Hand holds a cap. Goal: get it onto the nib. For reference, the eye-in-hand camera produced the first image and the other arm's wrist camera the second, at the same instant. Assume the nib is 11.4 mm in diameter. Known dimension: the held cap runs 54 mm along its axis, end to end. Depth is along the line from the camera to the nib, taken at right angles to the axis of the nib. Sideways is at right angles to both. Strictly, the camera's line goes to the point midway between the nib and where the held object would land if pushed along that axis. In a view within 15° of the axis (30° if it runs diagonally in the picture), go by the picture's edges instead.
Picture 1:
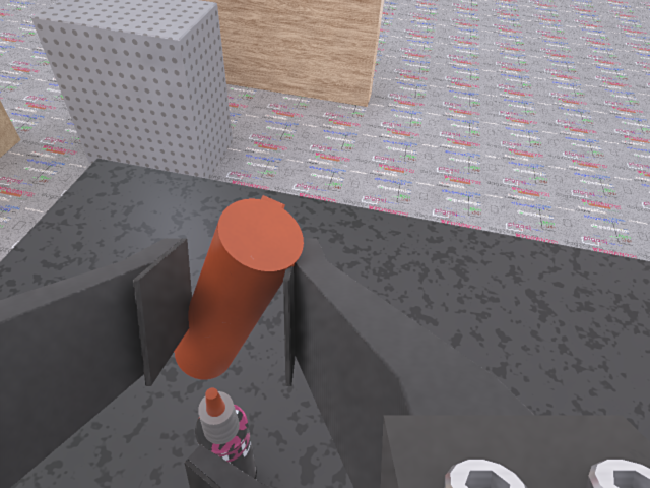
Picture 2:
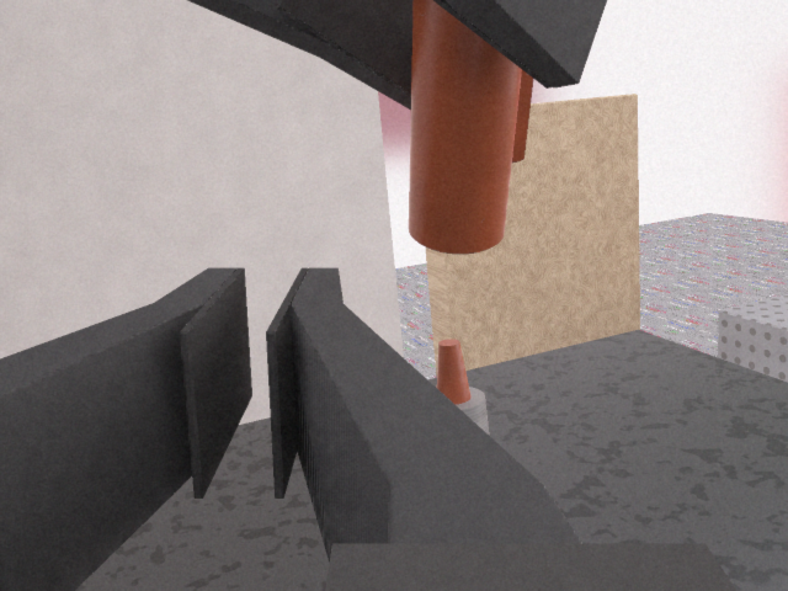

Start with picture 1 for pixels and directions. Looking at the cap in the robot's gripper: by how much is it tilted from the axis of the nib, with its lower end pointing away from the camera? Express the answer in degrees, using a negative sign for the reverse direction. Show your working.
Lower end at (204, 351)
50 mm back along its center line: (256, 245)
If it were straight, that would be at (164, 208)
The difference has a component of 45.3 px nearer to the camera
At about 3.97 px/mm, that's 45.3 / 3.97 = 11.4 mm
Its top leans asin(11.4 / 50) = 13° that way, so its lower end points further from the camera
=> +13

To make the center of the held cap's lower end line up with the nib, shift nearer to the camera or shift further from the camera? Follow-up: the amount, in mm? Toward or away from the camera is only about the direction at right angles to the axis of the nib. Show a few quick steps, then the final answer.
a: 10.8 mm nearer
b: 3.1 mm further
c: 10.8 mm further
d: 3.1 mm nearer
Picture 1: lower end at (204, 351), nib at (211, 393)
Picture 2: lower end at (456, 230), nib at (449, 342)
Let g be the gap along the axis, d the offset away from picture 1's camera, and s the offset to the right in picture 1
s ≈ 1.1 mm
In picture 1 it looks 10.6 mm out along the axis: 0.45 g + 0.89 d - 0.01 s = 10.6
In picture 2 it looks 17.3 mm out along the axis: 0.95 g + 0.27 d - 0.16 s = 17.3
Solving: g = 17.5 mm, d = 3.1 mm
=> d

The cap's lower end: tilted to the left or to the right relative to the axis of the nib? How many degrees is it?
Left, 15°

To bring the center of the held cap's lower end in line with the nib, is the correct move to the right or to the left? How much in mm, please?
Left, 1.1 mm

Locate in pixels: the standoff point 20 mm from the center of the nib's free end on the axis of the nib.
(201, 358)

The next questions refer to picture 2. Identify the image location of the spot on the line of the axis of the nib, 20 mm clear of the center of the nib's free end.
(439, 219)

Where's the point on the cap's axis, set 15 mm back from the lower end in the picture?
(461, 140)

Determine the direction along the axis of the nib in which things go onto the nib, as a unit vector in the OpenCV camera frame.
[0.09, 0.96, 0.25]

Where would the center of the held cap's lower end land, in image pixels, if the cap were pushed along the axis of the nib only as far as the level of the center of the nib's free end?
(464, 337)

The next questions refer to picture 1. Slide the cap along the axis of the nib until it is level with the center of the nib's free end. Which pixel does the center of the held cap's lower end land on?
(213, 382)

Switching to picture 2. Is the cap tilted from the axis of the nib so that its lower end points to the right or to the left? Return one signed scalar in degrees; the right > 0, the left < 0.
-7

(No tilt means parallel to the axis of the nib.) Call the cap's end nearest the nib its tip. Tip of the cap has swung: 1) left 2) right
1

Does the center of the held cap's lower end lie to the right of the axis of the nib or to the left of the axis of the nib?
Right

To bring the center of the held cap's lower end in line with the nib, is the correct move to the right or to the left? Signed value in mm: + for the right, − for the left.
-2.5
